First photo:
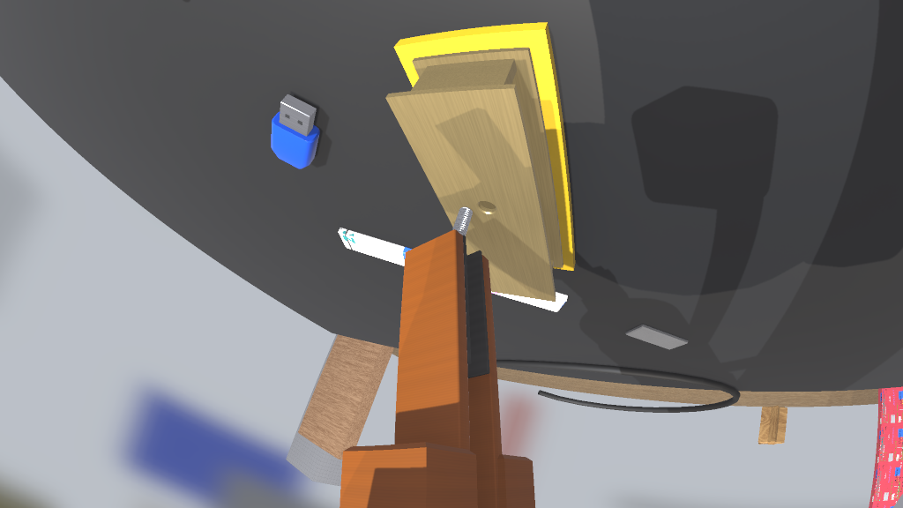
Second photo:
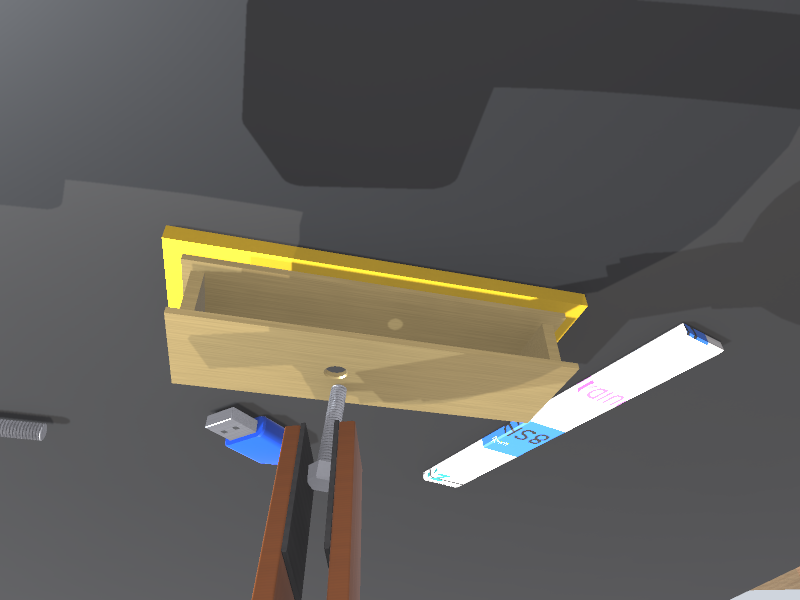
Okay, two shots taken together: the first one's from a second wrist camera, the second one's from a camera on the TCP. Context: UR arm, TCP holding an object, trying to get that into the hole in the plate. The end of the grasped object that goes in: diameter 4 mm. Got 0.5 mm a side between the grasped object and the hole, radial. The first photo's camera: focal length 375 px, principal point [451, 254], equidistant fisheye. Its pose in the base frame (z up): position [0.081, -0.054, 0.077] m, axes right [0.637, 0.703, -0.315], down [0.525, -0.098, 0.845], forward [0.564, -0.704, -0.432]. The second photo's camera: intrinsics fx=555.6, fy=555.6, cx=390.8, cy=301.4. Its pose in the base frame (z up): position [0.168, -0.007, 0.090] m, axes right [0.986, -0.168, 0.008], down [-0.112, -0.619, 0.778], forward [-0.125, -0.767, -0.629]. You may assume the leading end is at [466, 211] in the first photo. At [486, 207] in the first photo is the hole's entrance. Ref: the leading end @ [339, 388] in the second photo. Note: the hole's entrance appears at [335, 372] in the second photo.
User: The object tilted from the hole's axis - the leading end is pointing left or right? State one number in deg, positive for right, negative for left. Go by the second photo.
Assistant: 5.6
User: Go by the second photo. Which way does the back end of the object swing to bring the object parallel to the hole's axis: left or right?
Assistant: right
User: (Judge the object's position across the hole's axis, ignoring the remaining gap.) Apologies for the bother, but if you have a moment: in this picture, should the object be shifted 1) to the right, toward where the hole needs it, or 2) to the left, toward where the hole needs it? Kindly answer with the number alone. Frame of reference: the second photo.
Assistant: 2
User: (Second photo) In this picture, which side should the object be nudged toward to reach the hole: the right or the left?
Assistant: It should be nudged toward the left.
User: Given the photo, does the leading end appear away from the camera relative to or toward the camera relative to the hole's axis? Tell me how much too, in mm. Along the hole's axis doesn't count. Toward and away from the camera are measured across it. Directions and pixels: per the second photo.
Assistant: away, 6.8 mm
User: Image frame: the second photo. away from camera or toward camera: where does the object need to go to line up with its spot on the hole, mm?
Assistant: toward camera, 6.8 mm
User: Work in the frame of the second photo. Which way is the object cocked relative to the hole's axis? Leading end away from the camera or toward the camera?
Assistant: away
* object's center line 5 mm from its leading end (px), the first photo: [461, 224]
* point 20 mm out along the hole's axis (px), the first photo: [464, 271]
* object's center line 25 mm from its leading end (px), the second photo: [322, 483]
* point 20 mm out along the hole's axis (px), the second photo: [330, 452]
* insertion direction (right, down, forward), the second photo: [-0.01, -0.78, 0.63]
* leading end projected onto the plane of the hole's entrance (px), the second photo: [339, 387]
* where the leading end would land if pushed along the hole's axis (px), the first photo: [466, 210]
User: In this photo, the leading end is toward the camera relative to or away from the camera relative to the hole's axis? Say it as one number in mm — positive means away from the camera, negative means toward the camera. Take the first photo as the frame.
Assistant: 4.7
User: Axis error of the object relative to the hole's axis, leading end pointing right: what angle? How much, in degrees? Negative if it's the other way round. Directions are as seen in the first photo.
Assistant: -1.8
